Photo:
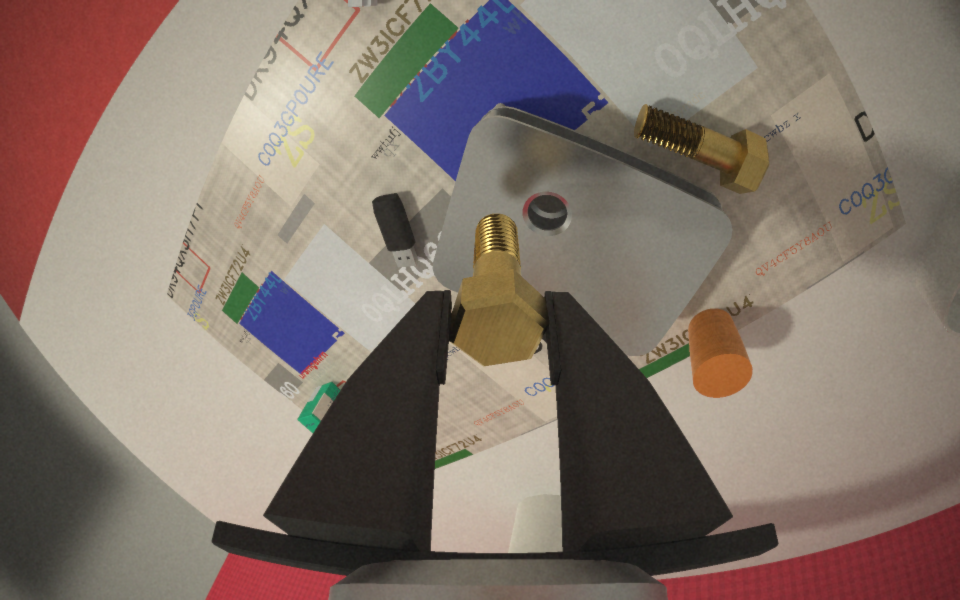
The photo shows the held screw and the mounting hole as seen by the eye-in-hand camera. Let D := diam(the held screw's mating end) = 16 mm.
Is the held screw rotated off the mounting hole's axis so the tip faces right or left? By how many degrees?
11.3 deg left

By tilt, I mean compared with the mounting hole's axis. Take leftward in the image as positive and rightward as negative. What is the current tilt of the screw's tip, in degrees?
11.3°

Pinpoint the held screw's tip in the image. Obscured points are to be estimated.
(496, 230)

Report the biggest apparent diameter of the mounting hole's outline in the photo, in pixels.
40

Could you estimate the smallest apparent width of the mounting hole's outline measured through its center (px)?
36

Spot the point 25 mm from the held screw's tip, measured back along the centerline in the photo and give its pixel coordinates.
(497, 268)

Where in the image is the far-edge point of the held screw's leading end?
(492, 246)

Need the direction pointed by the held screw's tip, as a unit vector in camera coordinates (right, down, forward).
[0.02, -0.62, 0.78]

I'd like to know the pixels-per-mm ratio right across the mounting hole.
2.4

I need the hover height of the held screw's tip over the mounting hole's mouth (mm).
24

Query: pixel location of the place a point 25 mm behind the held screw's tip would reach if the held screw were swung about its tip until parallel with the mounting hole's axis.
(482, 266)

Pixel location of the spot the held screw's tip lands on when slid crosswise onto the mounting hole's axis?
(541, 241)

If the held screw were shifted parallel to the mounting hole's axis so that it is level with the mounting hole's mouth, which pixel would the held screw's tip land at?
(506, 204)
